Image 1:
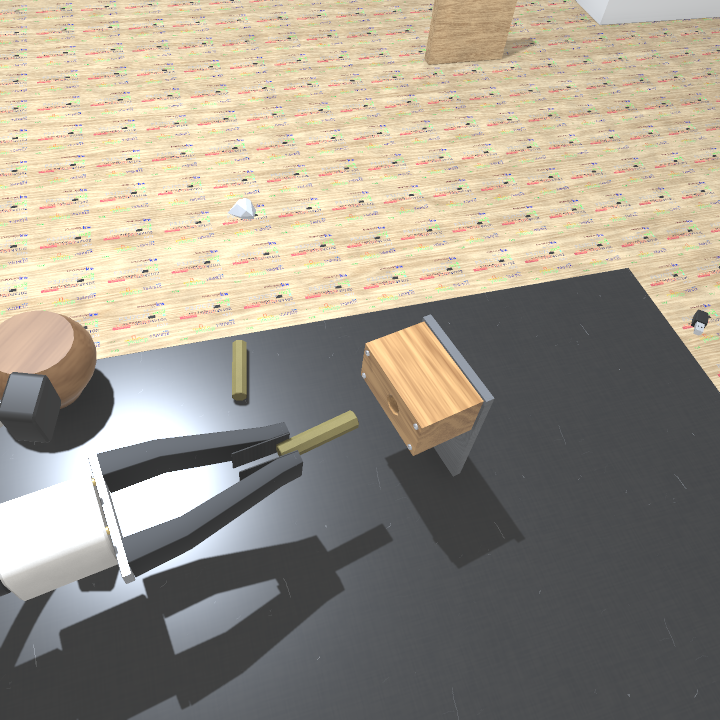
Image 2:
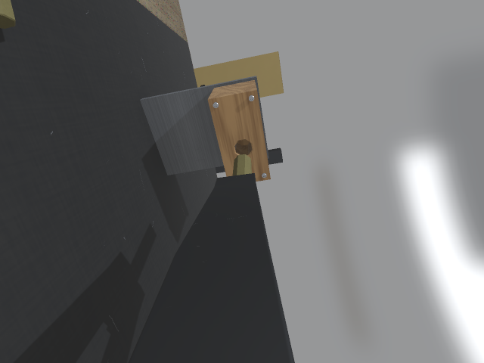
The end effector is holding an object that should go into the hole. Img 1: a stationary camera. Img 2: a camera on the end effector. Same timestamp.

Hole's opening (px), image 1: (392, 404)
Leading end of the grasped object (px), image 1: (354, 418)
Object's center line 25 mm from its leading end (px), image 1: (324, 432)
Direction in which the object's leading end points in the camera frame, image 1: [0.86, -0.38, 0.34]
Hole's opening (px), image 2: (243, 148)
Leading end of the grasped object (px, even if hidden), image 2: (242, 161)
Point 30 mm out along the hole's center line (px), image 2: (243, 162)
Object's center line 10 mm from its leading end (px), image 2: (242, 167)
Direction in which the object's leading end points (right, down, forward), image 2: [0.02, -0.52, 0.85]
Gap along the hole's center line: 32 mm
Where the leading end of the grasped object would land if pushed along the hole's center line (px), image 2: (242, 146)
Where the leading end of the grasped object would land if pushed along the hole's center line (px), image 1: (391, 403)
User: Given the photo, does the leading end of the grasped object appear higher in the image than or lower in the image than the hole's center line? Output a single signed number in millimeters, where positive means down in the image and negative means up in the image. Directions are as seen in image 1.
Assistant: -1
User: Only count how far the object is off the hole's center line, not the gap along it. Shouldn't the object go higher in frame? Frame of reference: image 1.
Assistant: No
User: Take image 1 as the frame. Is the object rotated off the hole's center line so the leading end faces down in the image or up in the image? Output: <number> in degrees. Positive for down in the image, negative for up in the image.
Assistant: -2
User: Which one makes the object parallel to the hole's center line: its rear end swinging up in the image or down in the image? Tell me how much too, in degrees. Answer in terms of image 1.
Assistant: 2 deg up
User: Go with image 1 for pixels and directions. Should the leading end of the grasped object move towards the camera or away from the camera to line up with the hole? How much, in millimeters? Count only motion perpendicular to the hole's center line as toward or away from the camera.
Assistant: 1 mm towards
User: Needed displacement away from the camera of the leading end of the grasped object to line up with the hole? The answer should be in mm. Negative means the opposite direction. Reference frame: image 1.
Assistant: -1
